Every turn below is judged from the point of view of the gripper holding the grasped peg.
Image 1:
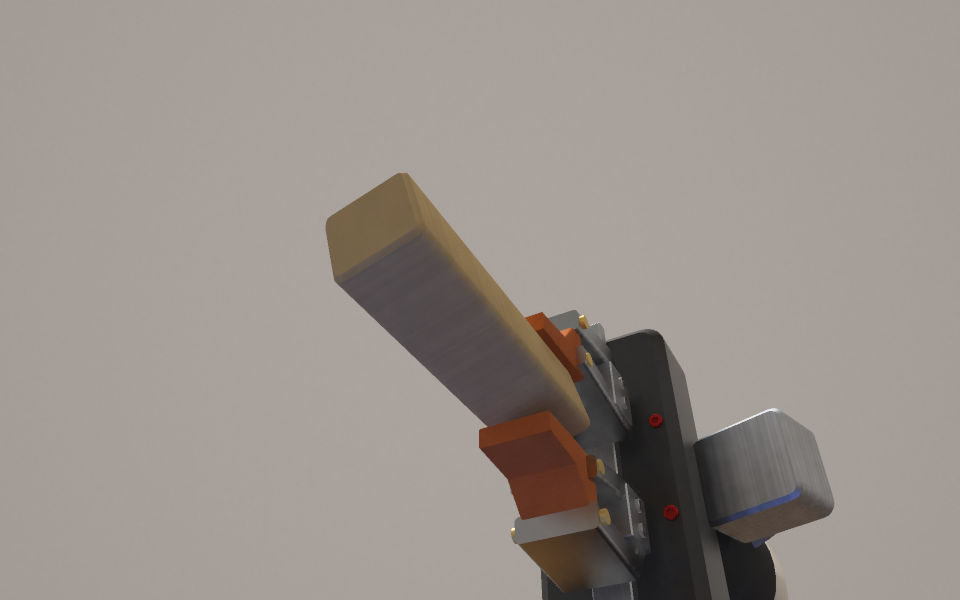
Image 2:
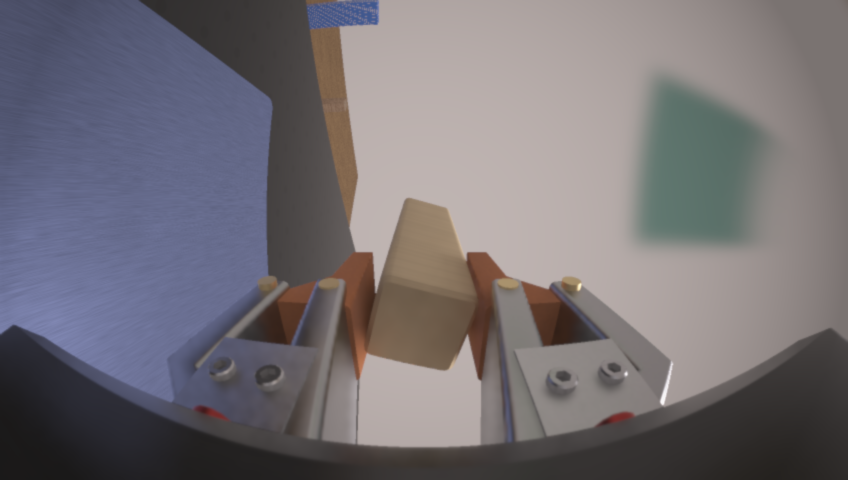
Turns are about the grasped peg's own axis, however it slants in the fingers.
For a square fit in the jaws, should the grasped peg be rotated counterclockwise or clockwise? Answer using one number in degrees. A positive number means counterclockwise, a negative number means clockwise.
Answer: 16
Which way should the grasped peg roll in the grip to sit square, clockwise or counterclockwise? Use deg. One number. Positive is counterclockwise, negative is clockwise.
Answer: 16
